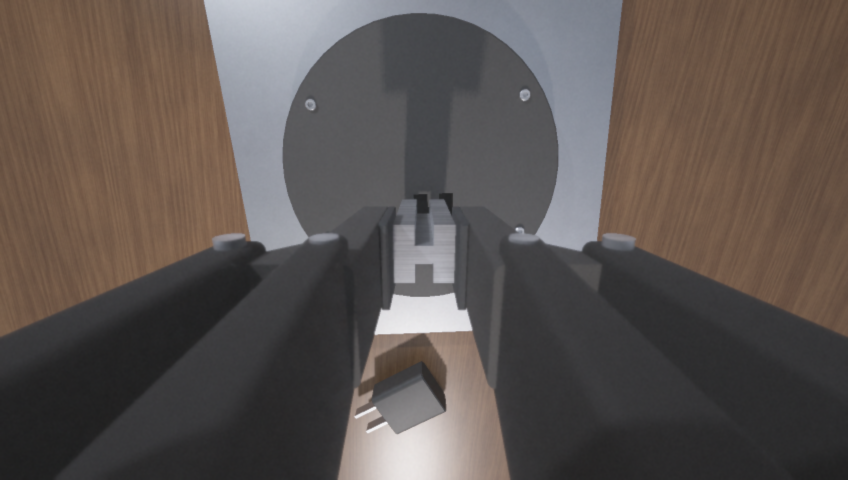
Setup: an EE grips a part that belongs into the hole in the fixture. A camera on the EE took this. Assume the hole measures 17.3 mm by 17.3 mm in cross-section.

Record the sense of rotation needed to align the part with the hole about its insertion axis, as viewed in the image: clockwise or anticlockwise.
anticlockwise

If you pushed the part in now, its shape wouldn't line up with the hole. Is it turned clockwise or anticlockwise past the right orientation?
It's turned clockwise past it.

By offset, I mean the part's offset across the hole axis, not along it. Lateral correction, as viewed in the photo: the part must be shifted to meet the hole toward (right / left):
Right

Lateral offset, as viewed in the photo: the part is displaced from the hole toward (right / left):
Left

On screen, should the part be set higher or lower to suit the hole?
higher
